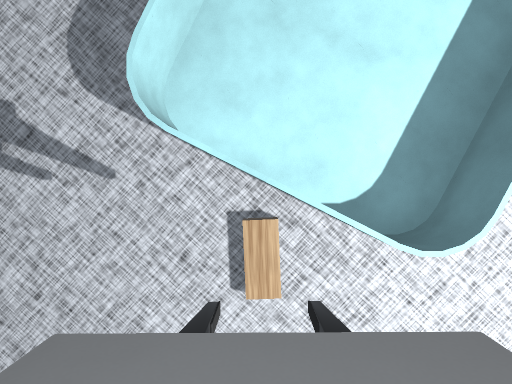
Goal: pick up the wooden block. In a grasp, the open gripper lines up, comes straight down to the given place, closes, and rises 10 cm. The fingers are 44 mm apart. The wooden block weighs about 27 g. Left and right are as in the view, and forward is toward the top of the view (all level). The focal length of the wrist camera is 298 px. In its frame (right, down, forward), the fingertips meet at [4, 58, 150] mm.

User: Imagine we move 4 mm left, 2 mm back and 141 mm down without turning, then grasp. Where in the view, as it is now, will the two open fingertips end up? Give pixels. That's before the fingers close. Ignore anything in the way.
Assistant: [237, 250] and [282, 249]

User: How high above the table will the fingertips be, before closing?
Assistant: 10 mm

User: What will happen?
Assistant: It's held firmly, and lifts cleanly.
